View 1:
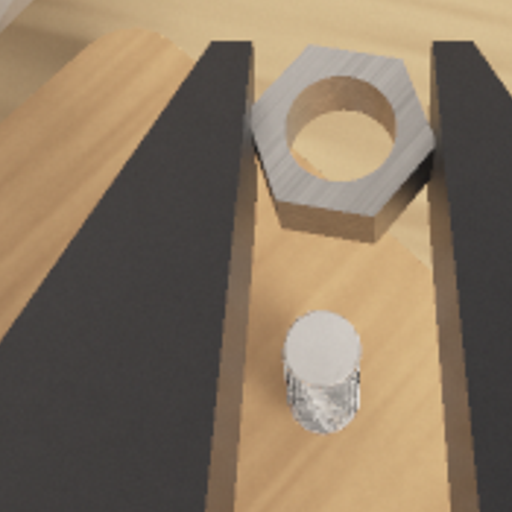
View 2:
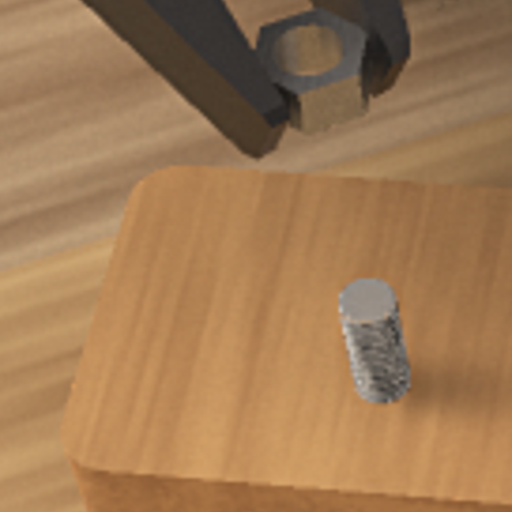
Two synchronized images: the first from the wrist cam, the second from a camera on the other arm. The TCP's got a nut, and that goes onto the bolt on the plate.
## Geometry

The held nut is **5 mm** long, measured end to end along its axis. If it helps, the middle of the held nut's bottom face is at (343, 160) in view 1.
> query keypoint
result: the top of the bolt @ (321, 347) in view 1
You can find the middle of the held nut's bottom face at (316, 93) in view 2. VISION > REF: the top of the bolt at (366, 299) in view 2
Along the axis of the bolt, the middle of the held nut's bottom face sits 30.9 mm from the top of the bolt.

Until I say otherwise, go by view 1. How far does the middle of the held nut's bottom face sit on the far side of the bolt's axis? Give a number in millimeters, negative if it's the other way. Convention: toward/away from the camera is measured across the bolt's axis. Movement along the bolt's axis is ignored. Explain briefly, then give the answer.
View 1: leading end at (343, 160), bolt at (321, 347)
View 2: leading end at (316, 93), bolt at (366, 299)
Let g be the gap along the axis, d the offset away from view 1's camera, and s the offset to the right in view 1
s ≈ 1.6 mm
In view 1 it looks 10.6 mm out along the axis: 0.29 g + 0.96 d - 0.02 s = 10.6
In view 2 it looks 18.5 mm out along the axis: 0.65 g - 0.69 d - 0.32 s = 18.5
Solving: g = 31.0 mm, d = 1.7 mm
Final answer: 1.7
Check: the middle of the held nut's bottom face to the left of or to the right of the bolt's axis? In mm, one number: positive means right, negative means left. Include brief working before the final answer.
Leading end at (343, 160), bolt at (321, 347)
Gap along the axis ≈ 30.9 mm
Pushed straight on, it lands at (343, 324)
Its miss has a component of 21.7 px right
Scale that way ≈ 13.36 px/mm
Offset = 21.7 / 13.36 = 1.6 mm
Final answer: 1.6
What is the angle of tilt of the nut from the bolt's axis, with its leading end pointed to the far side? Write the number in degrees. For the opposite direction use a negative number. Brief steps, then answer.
If it were straight, the nut would be seen about 23° from end-on
It's seen about 21° from end-on
Its back end leans 23 - 21 = 2° to the near side, so its leading end points to the far side
Final answer: 2
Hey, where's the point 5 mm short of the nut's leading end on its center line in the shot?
(340, 128)
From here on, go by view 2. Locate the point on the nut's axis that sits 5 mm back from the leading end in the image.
(309, 51)
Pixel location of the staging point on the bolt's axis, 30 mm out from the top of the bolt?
(323, 82)
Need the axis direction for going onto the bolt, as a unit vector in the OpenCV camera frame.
[0.02, 0.52, 0.86]
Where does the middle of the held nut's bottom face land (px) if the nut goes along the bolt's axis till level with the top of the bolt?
(362, 317)
